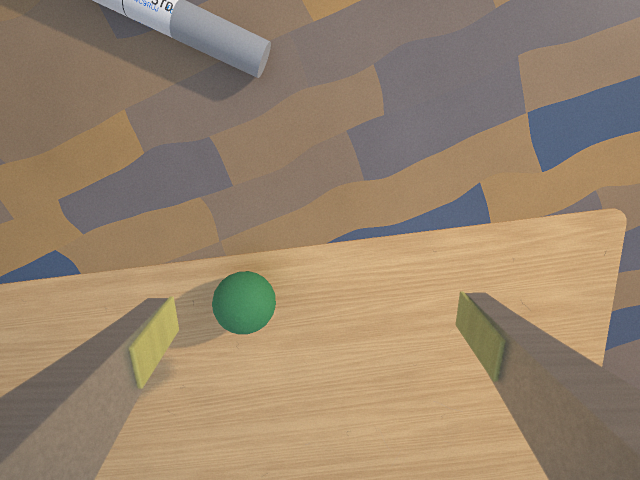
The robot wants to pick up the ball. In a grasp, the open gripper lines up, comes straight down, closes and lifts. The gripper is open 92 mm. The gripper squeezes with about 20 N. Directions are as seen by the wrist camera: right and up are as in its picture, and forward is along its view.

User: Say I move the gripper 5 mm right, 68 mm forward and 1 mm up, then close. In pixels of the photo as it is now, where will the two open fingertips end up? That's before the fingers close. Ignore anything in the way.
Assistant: (239, 284) and (416, 281)

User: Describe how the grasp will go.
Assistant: A finger hits the ball on the way in.

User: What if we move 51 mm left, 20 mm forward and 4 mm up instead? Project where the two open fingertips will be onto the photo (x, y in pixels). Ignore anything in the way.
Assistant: (65, 292) and (305, 288)

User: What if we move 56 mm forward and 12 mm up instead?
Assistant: (223, 263) and (412, 260)
